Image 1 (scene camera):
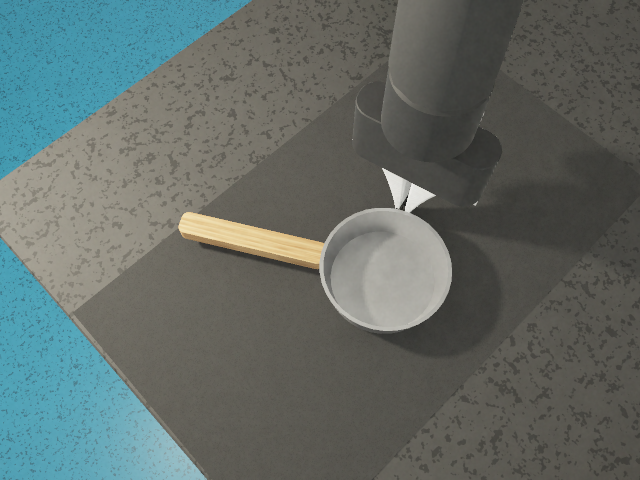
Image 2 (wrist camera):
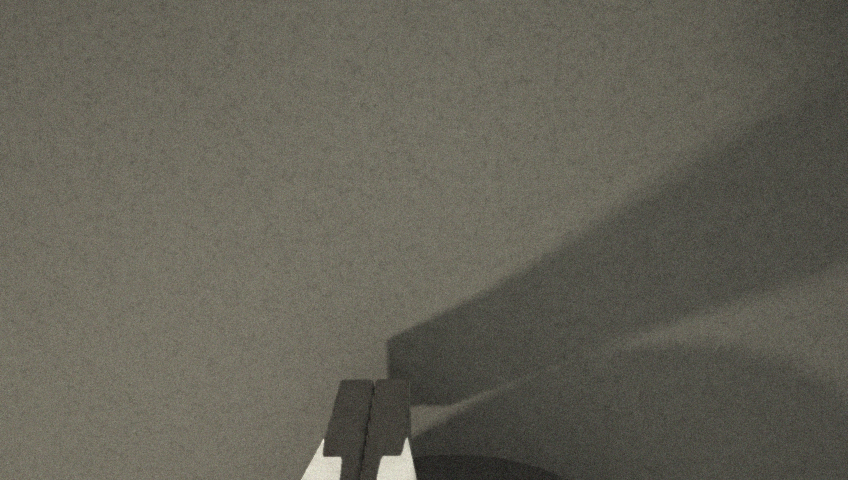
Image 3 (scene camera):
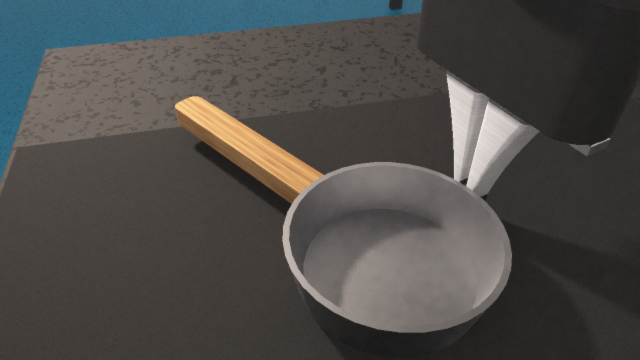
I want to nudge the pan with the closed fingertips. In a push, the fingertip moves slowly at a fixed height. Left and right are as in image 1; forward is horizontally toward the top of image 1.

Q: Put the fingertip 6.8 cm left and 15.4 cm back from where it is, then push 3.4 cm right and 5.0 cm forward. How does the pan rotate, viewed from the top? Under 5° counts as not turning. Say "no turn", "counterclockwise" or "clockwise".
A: counterclockwise
